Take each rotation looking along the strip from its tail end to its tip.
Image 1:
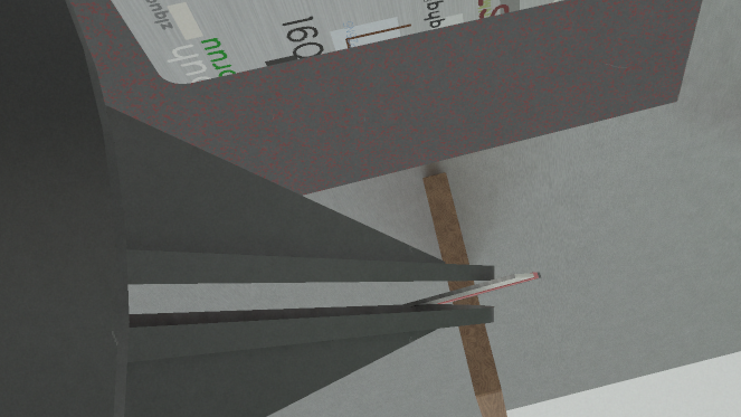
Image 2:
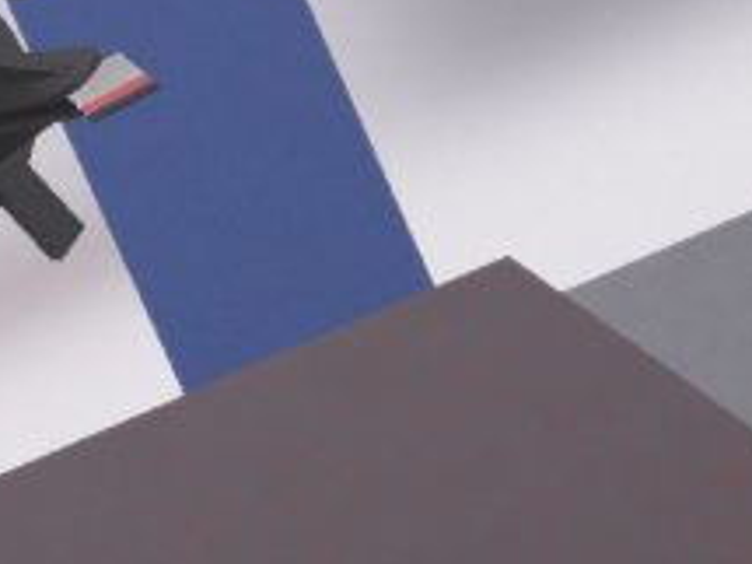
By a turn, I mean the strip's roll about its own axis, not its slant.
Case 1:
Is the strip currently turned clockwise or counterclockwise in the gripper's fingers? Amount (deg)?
16° counterclockwise
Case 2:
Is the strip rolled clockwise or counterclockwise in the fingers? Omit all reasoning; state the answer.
counterclockwise
